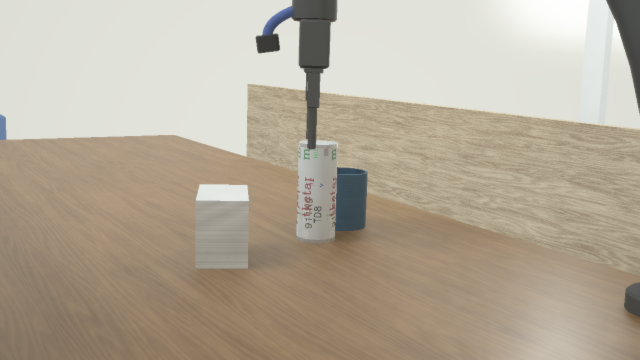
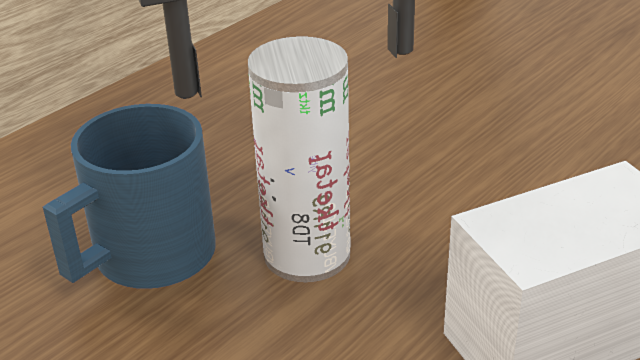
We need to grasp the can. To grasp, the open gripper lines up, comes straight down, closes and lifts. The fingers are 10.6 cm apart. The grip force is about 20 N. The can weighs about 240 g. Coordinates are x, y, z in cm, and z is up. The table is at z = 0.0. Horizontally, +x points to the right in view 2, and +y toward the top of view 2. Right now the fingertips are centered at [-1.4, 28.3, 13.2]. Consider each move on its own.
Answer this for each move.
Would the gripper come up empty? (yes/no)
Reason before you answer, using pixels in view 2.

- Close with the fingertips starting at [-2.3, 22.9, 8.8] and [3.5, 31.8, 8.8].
Open fingertips: [280, 201] and [386, 108]
Their height above the table: 8.8 cm
Way in: clear.
The fingers overlap it by 4.6 cm from their tips.
They meet a corner or a slope.
That's too steep for friction to hold.
Answer: yes

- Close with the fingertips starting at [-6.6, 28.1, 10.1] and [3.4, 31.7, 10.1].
Open fingertips: [204, 127] and [385, 89]
Their height above the table: 10.1 cm
Way in: clear.
The fingers overlap it by 3.3 cm from their tips.
Width at the pads: 5.2 cm
Once gripped, the pads press on it head-on.
Weight: about 240 g
Center of mass: [302, 163], 0.5 cm horizontally from the middle of where it's gripped
The pads can hold that.
Answer: no

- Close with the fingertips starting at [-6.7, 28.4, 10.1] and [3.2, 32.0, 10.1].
Open fingertips: [201, 125] and [381, 87]
Their height above the table: 10.1 cm
Way in: clear.
The fingers overlap it by 3.3 cm from their tips.
Width at the pads: 5.2 cm
Once gripped, the pads press on it about 5° from head-on.
Weight: about 240 g
Center of mass: [302, 163], 0.8 cm horizontally from the middle of where it's gripped
The pads can hold that.
Answer: no

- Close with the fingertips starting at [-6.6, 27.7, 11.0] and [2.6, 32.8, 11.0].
Open fingertips: [201, 116] and [371, 65]
Their height above the table: 11.0 cm
Way in: clear.
The fingers overlap it by 2.4 cm from their tips.
Width at the pads: 5.1 cm
Once gripped, the pads press on it about 15° from head-on.
Weight: about 240 g
Center of mass: [302, 163], 1.0 cm horizontally from the middle of where it's gripped
The pads can hold that.
Answer: no

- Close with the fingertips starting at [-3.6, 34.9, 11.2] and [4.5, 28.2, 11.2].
Open fingertips: [263, 49] and [410, 103]
Their height above the table: 11.2 cm
Way in: clear.
The fingers overlap it by 2.2 cm from their tips.
They meet a corner or a slope.
That's too steep for friction to hold.
Answer: yes

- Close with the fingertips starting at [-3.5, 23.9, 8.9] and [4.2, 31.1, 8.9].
Open fingertips: [257, 190] and [399, 112]
Their height above the table: 8.9 cm
Way in: clear.
The fingers overlap it by 4.5 cm from their tips.
They meet a corner or a slope.
That's too steep for friction to hold.
Answer: yes

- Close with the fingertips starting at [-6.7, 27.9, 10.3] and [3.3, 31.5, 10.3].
Open fingertips: [201, 126] and [383, 88]
Their height above the table: 10.3 cm
Way in: clear.
The fingers overlap it by 3.1 cm from their tips.
Width at the pads: 5.2 cm
Once gripped, the pads press on it head-on.
Weight: about 240 g
Center of mass: [302, 163], 0.4 cm horizontally from the middle of where it's gripped
The pads can hold that.
Answer: no

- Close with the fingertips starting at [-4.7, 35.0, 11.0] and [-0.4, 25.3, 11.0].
Open fingertips: [246, 52] and [317, 139]
Their height above the table: 11.0 cm
Way in: clear.
The fingers overlap it by 2.4 cm from their tips.
Width at the pads: 5.4 cm
Once gripped, the pads press on it head-on.
Weight: about 240 g
Center of mass: [302, 163], 0.8 cm horizontally from the middle of where it's gripped
The pads can hold that.
Answer: no
